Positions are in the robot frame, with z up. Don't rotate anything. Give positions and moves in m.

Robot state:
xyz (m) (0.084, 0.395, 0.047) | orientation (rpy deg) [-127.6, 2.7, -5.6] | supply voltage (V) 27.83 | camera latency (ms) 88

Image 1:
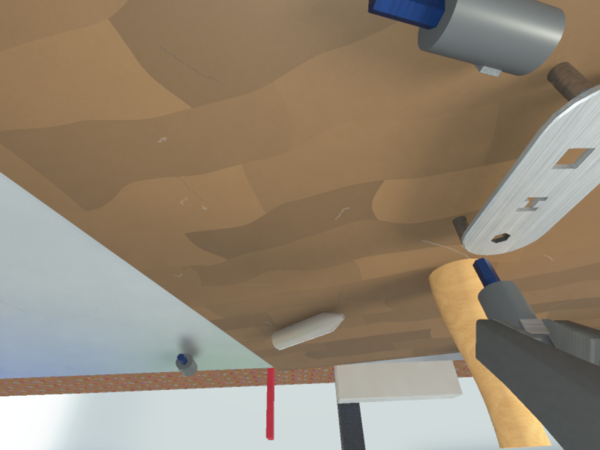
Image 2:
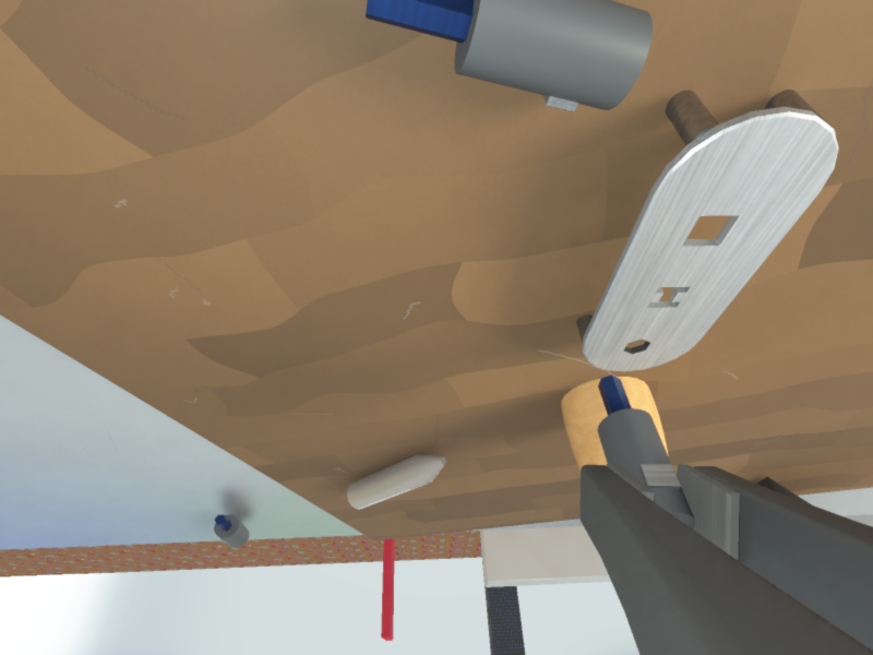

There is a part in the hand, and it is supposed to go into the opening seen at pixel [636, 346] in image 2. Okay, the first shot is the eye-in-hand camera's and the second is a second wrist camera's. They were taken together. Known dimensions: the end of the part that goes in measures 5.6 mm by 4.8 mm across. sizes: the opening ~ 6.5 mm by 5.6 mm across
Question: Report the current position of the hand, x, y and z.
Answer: (0.084, 0.395, 0.047)

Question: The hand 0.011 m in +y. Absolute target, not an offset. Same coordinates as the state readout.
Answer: (0.084, 0.406, 0.047)

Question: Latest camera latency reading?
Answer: 88 ms
